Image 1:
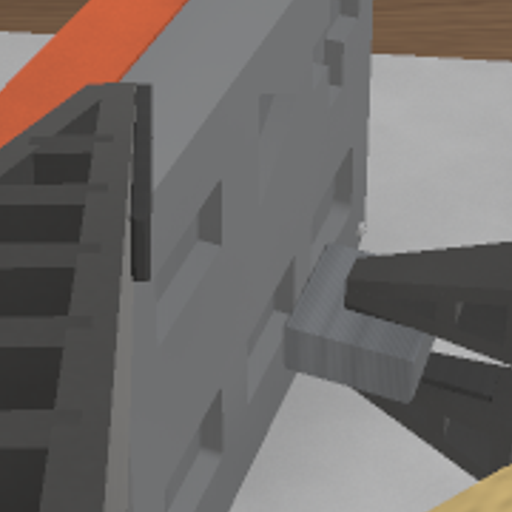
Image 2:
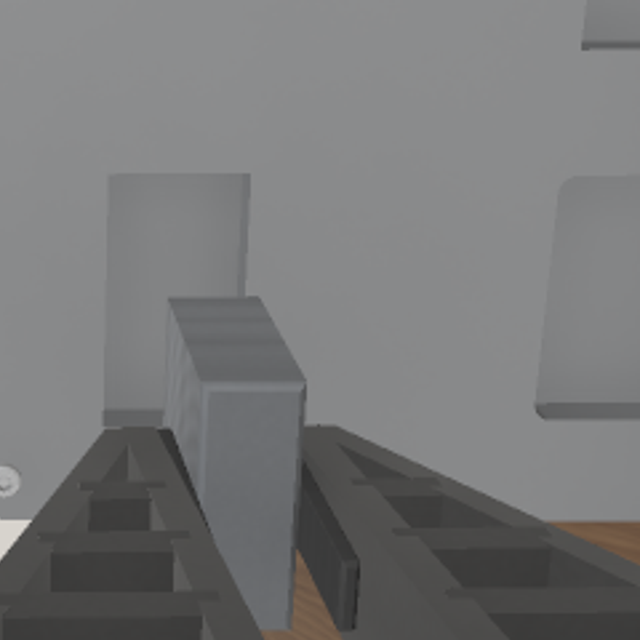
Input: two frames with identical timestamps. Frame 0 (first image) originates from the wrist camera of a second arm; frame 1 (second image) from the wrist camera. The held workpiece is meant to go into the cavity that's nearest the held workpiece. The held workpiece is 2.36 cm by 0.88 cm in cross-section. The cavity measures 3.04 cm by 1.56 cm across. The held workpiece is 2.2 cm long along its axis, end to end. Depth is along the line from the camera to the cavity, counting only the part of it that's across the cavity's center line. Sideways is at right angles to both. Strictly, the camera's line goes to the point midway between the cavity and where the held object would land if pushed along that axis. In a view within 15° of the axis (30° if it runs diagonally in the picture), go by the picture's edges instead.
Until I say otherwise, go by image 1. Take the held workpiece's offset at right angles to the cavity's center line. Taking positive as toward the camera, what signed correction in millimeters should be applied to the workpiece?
-1.9 mm
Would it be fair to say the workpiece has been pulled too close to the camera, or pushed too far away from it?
pulled
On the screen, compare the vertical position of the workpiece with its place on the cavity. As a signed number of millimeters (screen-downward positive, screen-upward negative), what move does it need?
-2.0 mm
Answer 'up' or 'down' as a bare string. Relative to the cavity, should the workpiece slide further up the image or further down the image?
up
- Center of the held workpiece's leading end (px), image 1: x=304, y=302
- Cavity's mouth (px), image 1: x=190, y=260
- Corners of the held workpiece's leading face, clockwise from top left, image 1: x=324, y=246, x=324, y=280, x=282, y=362, x=283, y=326
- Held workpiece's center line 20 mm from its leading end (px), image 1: x=418, y=333
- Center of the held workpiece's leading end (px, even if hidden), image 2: x=207, y=406
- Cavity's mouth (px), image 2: x=175, y=303
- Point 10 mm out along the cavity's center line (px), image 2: x=187, y=335
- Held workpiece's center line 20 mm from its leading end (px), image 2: x=244, y=501
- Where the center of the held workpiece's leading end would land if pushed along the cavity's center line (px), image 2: x=176, y=325
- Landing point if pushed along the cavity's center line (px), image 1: x=184, y=270
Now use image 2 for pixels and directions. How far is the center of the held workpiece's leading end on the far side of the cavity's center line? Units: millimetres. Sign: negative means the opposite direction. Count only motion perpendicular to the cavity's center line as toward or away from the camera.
2.6
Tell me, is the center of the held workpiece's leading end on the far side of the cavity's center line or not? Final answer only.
Yes
